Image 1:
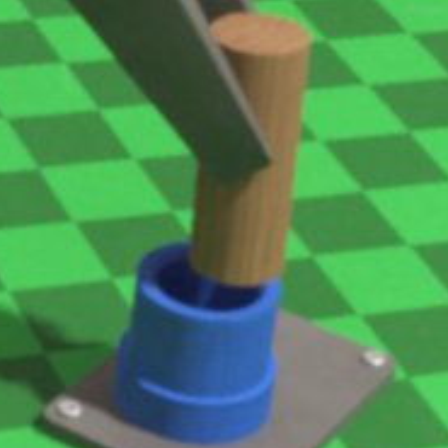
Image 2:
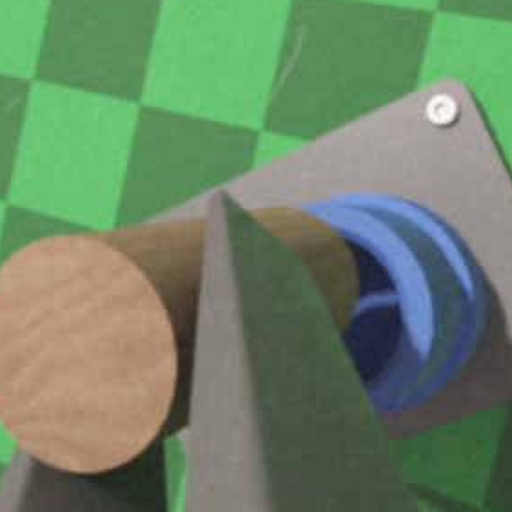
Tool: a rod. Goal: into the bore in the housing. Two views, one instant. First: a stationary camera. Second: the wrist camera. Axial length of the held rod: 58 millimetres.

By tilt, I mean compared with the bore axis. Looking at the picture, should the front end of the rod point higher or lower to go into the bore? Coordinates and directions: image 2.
lower
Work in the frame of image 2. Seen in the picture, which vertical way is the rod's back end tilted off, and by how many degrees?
Down, 3°
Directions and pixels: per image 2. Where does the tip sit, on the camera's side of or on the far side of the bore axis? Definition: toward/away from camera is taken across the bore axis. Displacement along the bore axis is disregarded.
far side
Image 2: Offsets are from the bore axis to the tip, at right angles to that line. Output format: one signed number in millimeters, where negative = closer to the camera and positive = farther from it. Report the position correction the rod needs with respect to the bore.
-2
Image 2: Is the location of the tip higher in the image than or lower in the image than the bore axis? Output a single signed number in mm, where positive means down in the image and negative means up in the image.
-6
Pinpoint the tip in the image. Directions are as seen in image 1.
(236, 261)
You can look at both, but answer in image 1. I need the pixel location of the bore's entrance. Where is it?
(208, 279)
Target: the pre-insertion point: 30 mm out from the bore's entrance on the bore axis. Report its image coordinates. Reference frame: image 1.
(224, 168)
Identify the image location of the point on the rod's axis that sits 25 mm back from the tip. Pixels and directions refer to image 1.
(246, 165)
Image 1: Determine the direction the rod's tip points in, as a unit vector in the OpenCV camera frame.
[-0.05, 0.90, 0.44]
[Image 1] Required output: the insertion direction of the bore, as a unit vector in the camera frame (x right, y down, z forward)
[-0.08, 0.87, 0.48]
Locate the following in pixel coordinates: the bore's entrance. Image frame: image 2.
(320, 314)
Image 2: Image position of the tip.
(284, 281)
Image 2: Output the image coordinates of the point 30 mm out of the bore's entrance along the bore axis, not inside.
(243, 334)
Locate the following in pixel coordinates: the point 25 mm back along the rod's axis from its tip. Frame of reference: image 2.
(214, 305)
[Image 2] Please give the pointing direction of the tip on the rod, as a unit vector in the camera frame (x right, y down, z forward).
[0.45, -0.01, 0.89]
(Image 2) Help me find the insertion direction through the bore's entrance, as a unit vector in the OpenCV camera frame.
[0.45, 0.05, 0.89]
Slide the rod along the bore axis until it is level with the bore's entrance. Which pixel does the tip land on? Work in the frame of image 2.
(300, 279)
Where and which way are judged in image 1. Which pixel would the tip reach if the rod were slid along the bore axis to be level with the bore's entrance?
(232, 287)
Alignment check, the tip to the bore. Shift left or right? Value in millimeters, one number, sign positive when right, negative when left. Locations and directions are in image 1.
-6
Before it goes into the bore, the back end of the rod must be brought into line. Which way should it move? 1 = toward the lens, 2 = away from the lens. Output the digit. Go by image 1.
1
